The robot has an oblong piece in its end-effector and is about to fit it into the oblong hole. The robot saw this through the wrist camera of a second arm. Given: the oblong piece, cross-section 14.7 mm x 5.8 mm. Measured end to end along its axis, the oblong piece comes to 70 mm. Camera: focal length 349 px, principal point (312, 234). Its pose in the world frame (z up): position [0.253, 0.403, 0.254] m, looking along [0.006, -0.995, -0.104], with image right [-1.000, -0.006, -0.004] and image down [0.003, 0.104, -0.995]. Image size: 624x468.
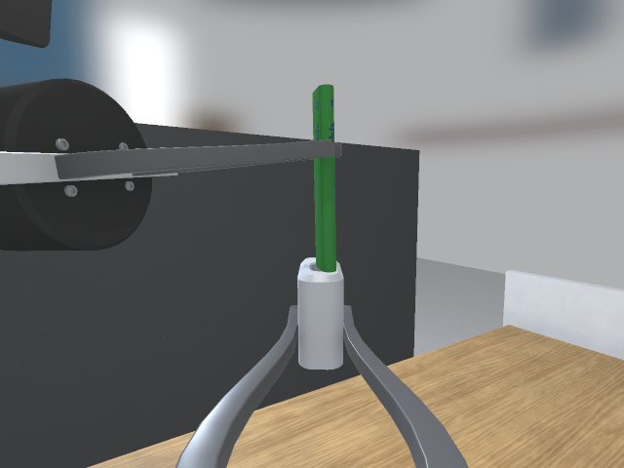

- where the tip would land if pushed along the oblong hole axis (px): (325, 268)
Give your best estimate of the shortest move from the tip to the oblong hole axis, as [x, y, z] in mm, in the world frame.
[2.1, -4.6, 0.1]
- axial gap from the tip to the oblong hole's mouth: 0.2 mm
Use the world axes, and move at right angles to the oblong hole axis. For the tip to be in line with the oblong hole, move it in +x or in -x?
+x
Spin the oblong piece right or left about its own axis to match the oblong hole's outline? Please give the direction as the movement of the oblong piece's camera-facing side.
left
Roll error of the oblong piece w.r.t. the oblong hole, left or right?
right
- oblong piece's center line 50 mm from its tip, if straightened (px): (325, 143)
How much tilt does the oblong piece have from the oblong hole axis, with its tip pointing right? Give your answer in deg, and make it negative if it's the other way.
+1
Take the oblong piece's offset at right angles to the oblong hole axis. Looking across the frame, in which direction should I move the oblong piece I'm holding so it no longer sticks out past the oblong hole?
To the left.
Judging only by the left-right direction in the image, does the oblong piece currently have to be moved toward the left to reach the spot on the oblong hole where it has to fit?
Yes
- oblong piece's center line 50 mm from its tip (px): (323, 143)
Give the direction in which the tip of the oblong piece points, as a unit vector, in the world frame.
[-0.02, -0.03, -1.00]
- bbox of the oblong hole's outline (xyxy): [311, 262, 330, 270]
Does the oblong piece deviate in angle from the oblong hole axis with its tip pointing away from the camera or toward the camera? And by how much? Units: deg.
0°
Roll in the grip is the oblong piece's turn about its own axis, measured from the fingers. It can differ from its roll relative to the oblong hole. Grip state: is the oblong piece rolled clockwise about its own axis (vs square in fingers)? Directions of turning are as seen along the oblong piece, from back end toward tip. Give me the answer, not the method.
no
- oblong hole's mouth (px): (320, 266)
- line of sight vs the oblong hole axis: 77°
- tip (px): (325, 268)
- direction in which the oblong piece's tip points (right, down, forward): [0.02, 0.99, 0.13]
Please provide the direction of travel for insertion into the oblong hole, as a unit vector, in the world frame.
[0.00, -0.02, -1.00]
